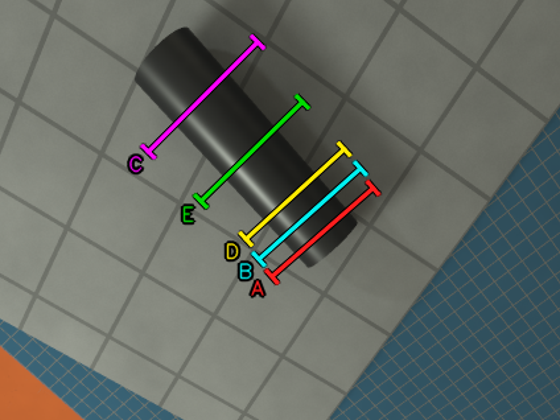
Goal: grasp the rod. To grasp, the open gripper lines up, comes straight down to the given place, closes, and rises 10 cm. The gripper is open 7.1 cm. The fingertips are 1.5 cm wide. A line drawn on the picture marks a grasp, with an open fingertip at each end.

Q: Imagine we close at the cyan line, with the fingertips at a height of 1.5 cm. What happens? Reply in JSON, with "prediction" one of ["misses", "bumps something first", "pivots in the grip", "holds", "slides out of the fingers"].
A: {"prediction": "holds"}
